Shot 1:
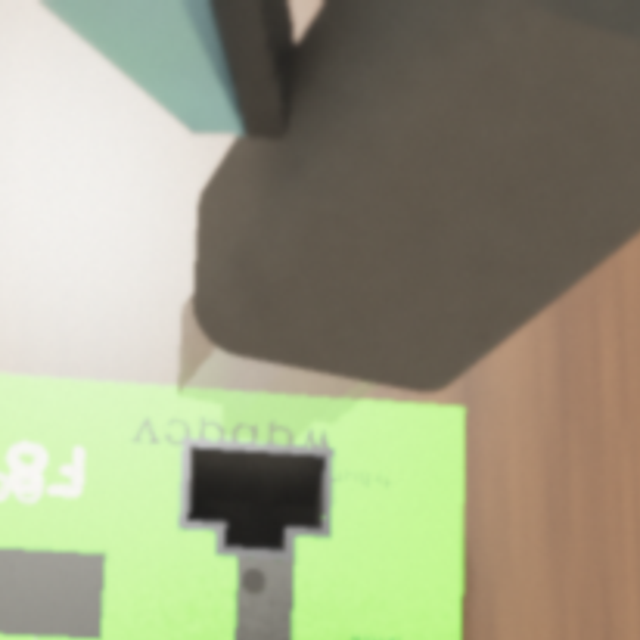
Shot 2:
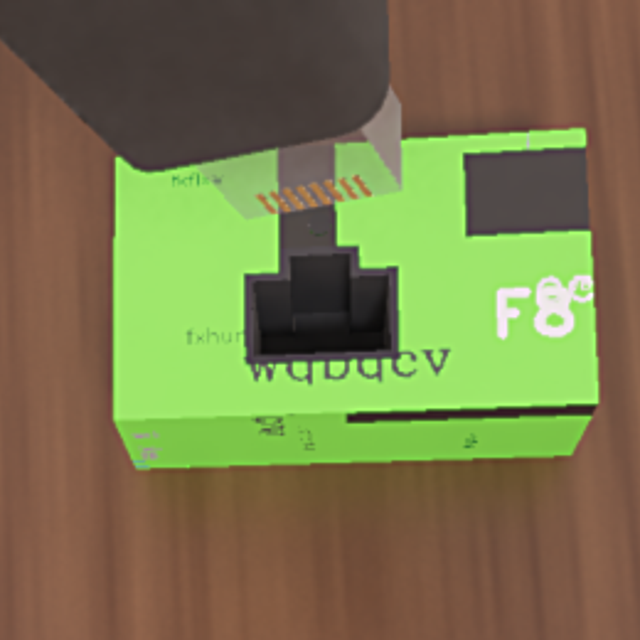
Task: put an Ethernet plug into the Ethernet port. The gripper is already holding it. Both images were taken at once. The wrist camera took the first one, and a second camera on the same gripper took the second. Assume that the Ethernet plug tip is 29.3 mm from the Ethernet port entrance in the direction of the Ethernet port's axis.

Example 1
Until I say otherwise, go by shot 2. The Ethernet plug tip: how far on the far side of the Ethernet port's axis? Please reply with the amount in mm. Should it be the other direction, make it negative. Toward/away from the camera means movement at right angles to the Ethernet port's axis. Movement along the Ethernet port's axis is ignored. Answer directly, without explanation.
1

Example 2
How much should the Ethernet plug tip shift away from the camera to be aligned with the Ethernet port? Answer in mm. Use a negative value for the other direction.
-1

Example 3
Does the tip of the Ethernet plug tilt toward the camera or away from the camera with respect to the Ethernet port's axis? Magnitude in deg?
1° toward
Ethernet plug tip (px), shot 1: [257, 368]
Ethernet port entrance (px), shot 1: [257, 488]
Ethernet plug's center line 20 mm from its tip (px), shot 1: [360, 255]
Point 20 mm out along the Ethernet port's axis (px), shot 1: [260, 405]
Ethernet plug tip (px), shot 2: [322, 164]
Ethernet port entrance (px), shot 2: [321, 315]
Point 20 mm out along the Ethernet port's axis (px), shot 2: [319, 226]
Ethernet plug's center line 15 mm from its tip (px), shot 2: [250, 69]
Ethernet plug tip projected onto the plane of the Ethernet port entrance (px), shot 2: [325, 306]
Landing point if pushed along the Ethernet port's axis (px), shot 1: [252, 496]

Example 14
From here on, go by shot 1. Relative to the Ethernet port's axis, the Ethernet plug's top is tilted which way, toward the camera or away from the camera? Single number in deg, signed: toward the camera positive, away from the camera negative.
1
